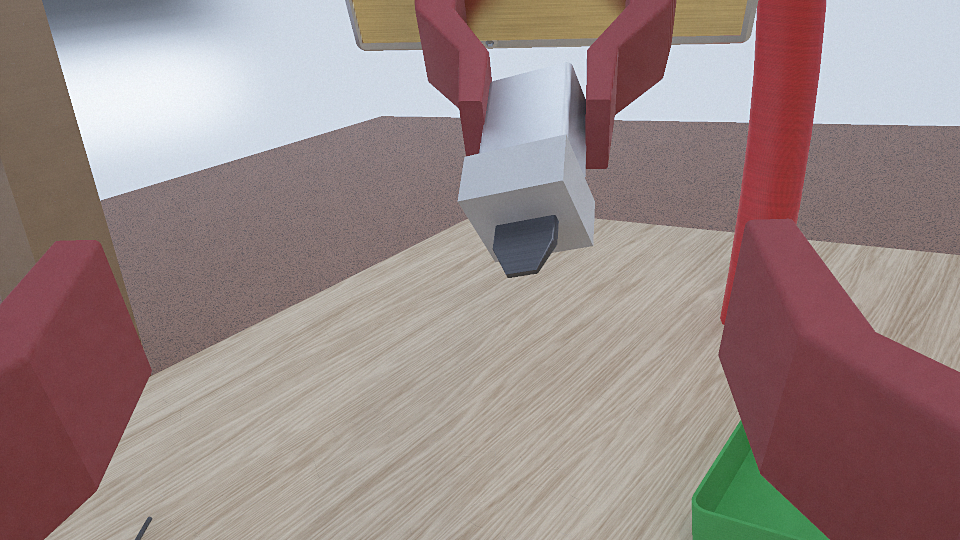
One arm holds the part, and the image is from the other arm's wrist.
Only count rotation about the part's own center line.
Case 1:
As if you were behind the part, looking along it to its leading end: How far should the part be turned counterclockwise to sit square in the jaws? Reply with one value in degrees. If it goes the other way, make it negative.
17
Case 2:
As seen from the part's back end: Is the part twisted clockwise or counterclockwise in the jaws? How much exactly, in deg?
17° clockwise
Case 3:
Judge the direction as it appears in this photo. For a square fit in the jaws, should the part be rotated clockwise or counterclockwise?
clockwise
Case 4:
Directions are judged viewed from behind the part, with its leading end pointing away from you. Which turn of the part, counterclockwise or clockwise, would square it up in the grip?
counterclockwise
